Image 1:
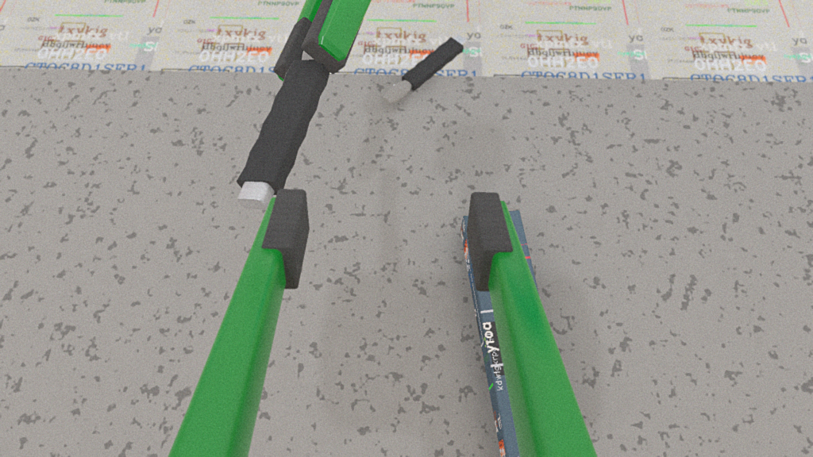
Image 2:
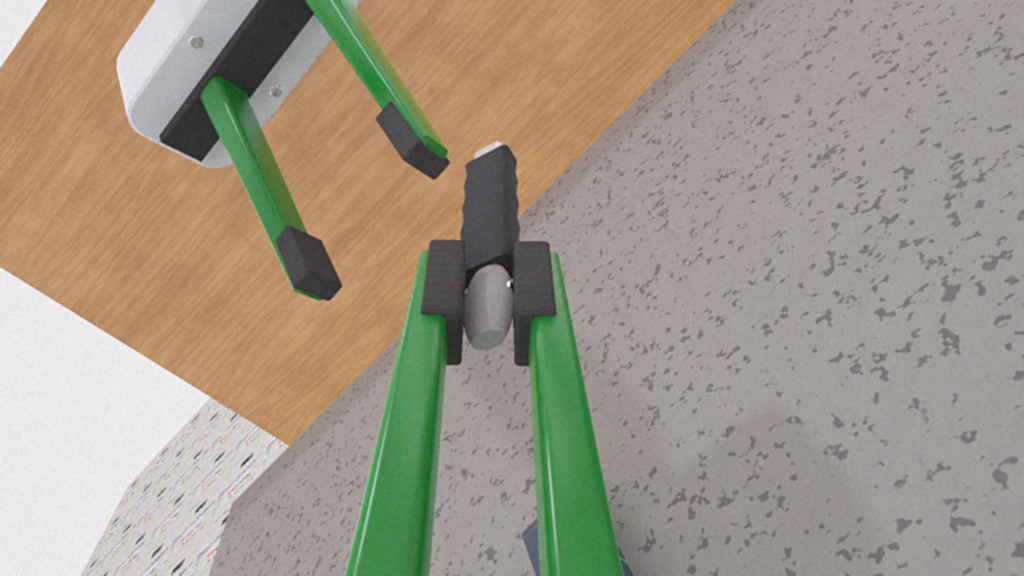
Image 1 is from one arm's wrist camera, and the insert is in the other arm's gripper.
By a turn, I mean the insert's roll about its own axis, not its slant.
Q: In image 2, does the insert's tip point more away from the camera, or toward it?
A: Away
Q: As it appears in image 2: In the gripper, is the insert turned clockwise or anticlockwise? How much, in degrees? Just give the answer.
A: 31° anticlockwise
